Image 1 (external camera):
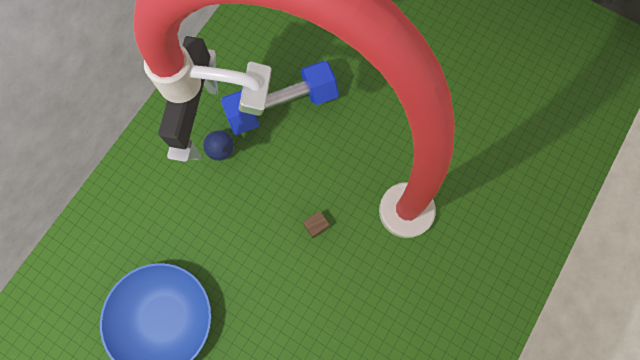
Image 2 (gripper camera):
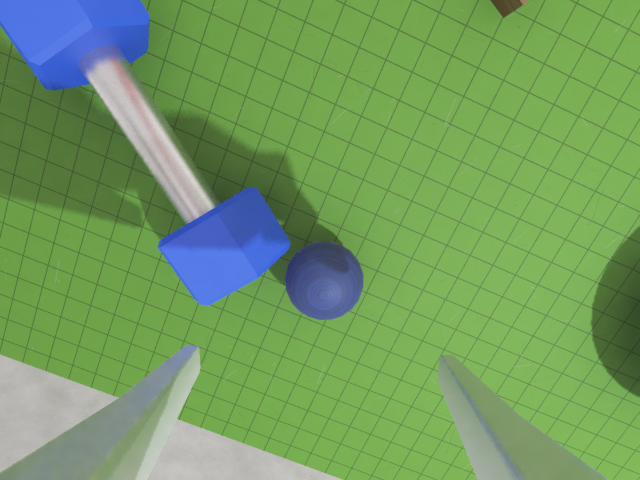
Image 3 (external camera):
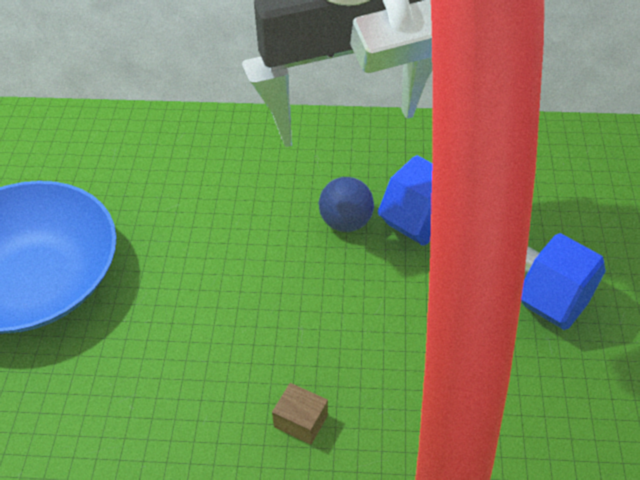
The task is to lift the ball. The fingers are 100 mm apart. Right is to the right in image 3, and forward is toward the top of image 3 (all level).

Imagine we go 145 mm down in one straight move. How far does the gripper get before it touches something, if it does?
About 55 mm
